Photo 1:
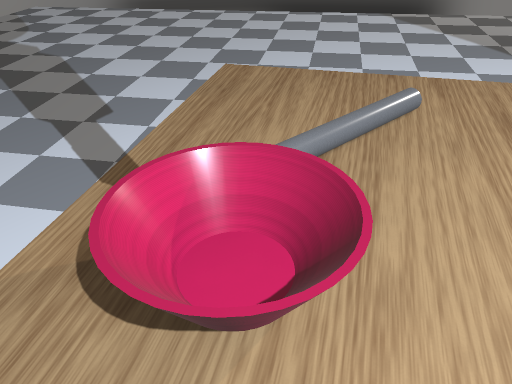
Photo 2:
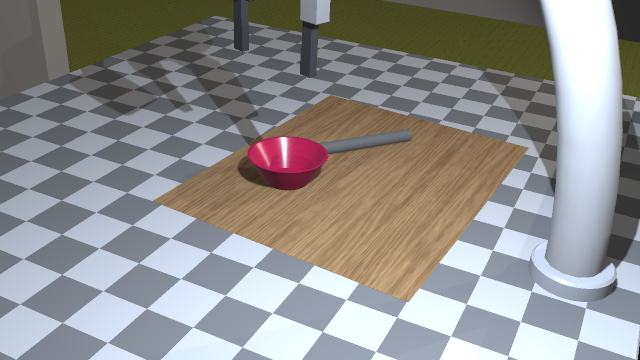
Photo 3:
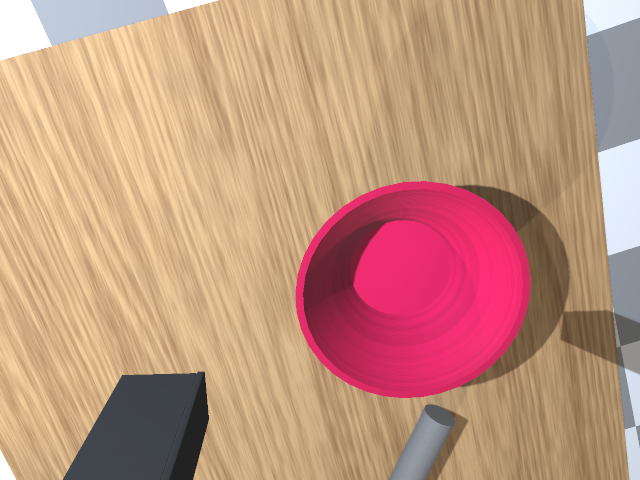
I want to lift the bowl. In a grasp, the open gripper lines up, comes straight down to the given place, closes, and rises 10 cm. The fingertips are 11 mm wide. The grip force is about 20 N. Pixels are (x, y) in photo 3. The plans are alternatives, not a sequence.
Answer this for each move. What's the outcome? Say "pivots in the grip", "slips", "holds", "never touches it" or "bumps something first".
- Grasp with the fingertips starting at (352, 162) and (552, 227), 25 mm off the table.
slips
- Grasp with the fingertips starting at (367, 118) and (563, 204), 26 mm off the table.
never touches it
